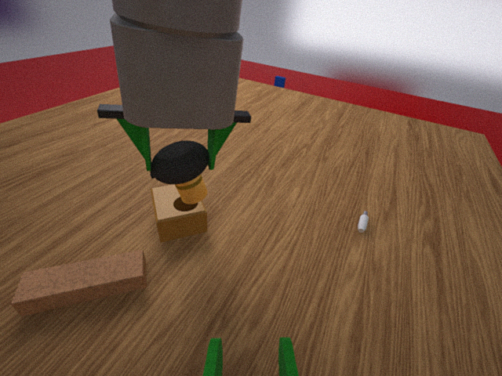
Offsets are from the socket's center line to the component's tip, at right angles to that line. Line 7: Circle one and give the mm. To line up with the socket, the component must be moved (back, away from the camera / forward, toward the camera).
Back, away from the camera, 18.0 mm
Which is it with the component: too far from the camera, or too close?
Too close to the camera, 18.0 mm.
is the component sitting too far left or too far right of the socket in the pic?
too far right
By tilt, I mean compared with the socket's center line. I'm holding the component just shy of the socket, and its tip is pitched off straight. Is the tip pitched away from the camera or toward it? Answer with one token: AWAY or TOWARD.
TOWARD
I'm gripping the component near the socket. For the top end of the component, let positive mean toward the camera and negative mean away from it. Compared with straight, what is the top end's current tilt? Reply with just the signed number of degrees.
-6.2
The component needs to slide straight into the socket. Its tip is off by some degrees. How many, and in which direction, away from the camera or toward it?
6.2 degrees, toward the camera.
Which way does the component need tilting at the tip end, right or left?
Left
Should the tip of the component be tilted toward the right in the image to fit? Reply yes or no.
no
